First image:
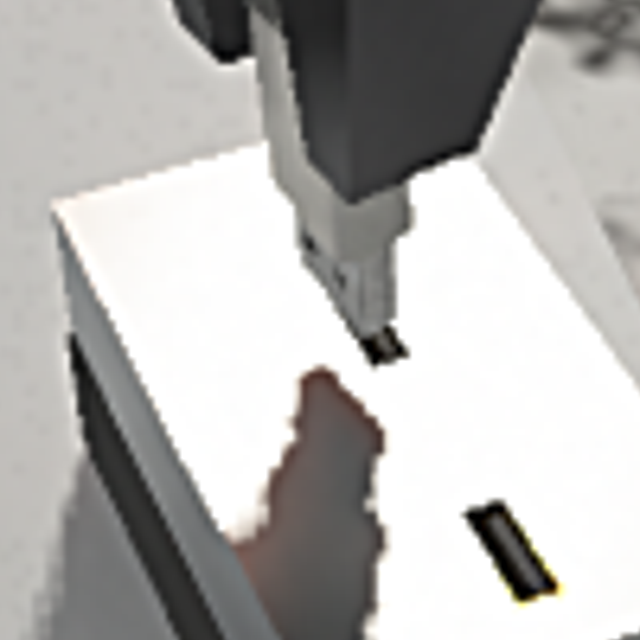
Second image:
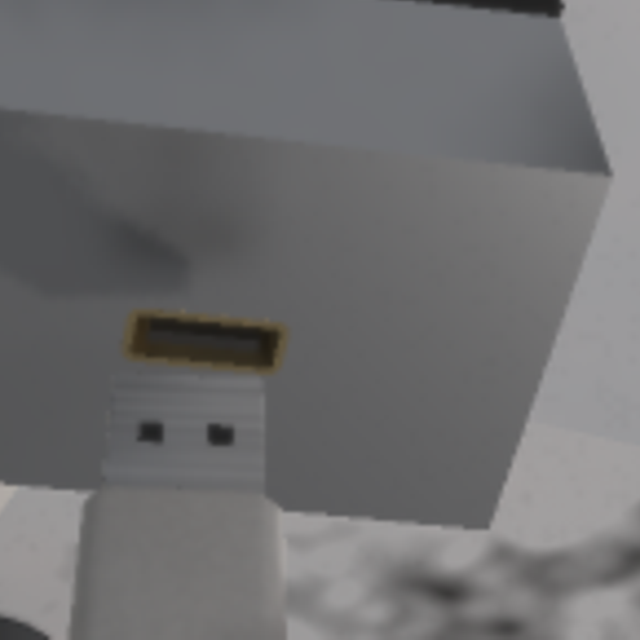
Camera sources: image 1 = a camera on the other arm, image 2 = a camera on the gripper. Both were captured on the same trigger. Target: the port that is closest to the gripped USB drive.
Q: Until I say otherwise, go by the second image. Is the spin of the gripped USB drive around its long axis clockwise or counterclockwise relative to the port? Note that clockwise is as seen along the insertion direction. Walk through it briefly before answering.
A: Across its tip, its midline runs from (112, 392) to (262, 397)
Matched to the port, that would run from (113, 384) to (261, 406)
So it's rolled about 8° counterclockwise
Final answer: Counterclockwise
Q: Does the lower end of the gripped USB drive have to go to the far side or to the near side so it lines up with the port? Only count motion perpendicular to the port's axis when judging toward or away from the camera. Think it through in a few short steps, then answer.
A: The second image: tip at (187, 395), port at (205, 341)
The first image: tip at (348, 291), port at (367, 324)
Let g be the gap along the axis, d the offset away from the second image's camera, and s the offset to the right in the second image
s ≈ -1.5 mm
In the second image it looks 3.8 mm out along the axis: 0.77 g + 0.63 d = 3.8
In the first image it looks -2.0 mm across the axis (right is positive): 0.82 d - 0.57 s = -2.0
Solving: g = 7.8 mm, d = -3.5 mm
Final answer: Far side
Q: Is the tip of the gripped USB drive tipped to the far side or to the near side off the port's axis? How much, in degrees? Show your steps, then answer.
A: If it were straight, the gripped USB drive would be seen about 52° from end-on
It's seen about 47° from end-on
Its rear end leans 52 - 47 = 5° to the near side, so its tip points to the far side
Final answer: Far side, 5°
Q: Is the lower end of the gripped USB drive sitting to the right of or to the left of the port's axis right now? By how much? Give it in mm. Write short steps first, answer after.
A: Tip at (187, 395), port at (205, 341)
Gap along the axis ≈ 7.8 mm
Pushed straight in, it lands at (186, 313)
Its miss has a component of 17.6 px left
Scale that way ≈ 11.78 px/mm
Offset = 17.6 / 11.78 = 1.5 mm
Final answer: Left, 1.5 mm
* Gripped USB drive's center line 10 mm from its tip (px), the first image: (342, 220)
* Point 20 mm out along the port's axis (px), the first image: (371, 173)
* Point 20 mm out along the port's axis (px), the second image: (210, 574)
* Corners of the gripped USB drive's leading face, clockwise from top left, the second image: (112, 370), (263, 375), (262, 419), (113, 414)
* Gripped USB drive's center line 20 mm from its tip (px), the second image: (178, 636)
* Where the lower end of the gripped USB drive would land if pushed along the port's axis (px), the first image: (347, 346)
